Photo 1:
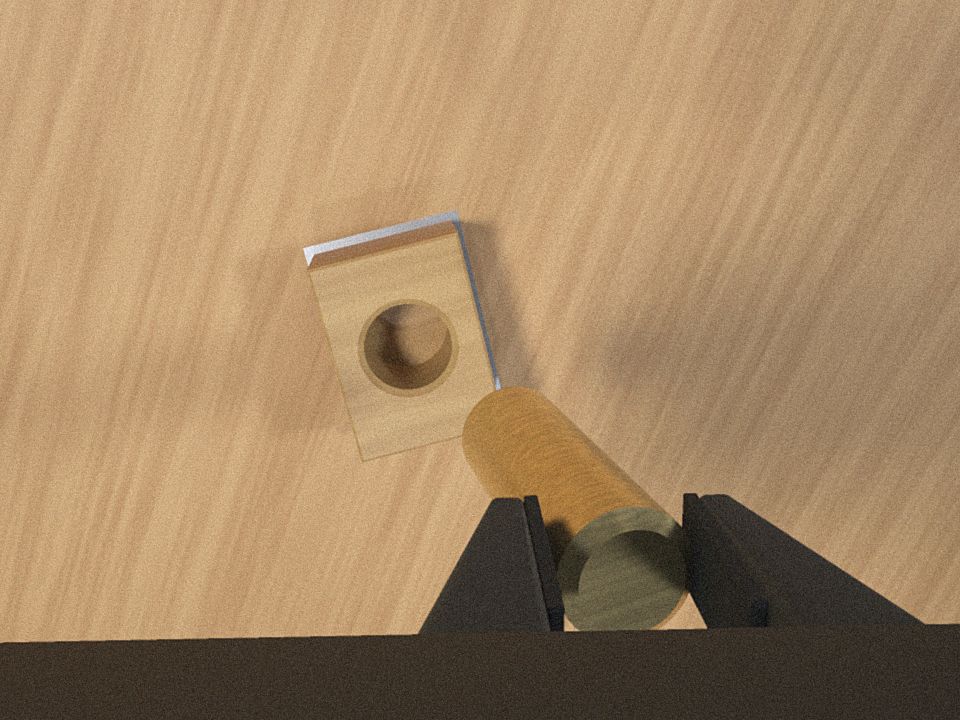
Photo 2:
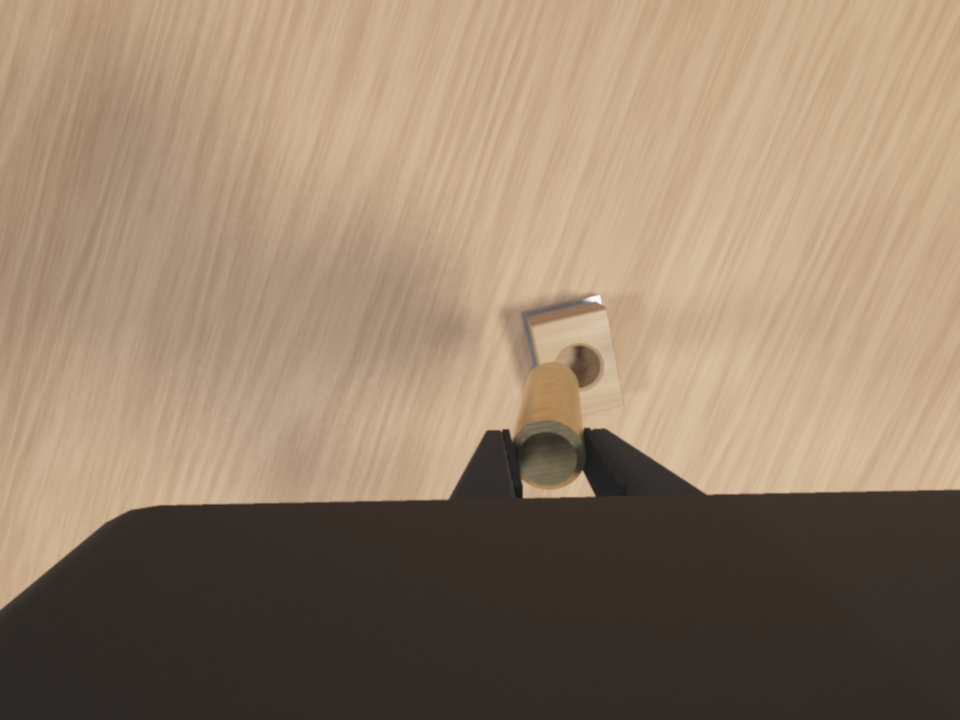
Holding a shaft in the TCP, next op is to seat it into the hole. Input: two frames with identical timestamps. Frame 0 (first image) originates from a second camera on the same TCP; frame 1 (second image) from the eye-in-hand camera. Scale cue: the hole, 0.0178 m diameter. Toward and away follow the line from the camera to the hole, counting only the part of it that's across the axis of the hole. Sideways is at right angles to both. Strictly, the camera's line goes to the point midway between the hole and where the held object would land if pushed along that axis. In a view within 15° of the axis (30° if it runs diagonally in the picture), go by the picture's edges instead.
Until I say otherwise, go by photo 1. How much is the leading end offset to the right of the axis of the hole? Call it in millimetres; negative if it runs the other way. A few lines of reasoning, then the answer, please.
Leading end at (509, 432), hole at (408, 348)
Gap along the axis ≈ 40.8 mm
Pushed straight in, it lands at (486, 370)
Its miss has a component of 77.5 px to the right
Scale that way ≈ 4.94 px/mm
Offset = 77.5 / 4.94 = 15.7 mm
Final answer: 15.7

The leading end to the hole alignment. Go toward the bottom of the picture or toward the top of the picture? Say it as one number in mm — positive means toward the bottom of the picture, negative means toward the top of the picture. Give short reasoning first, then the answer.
Leading end at (509, 432), hole at (408, 348)
Gap along the axis ≈ 40.8 mm
Pushed straight in, it lands at (486, 370)
Its miss has a component of 23.3 px toward the bottom of the picture
Scale that way ≈ 4.8 px/mm
Offset = 23.3 / 4.8 = 4.9 mm
Final answer: -4.9

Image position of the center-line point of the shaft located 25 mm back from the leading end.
(553, 486)

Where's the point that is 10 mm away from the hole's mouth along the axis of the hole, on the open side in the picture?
(409, 360)

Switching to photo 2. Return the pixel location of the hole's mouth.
(578, 367)

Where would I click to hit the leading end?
(551, 385)

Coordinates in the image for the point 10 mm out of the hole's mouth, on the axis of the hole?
(583, 374)

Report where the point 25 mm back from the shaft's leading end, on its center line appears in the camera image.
(550, 411)

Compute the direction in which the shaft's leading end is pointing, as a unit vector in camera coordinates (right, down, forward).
[0.15, -0.24, 0.96]

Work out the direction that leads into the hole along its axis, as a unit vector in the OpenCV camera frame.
[0.02, -0.24, 0.97]

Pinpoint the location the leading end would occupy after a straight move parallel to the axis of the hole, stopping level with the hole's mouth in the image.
(540, 355)
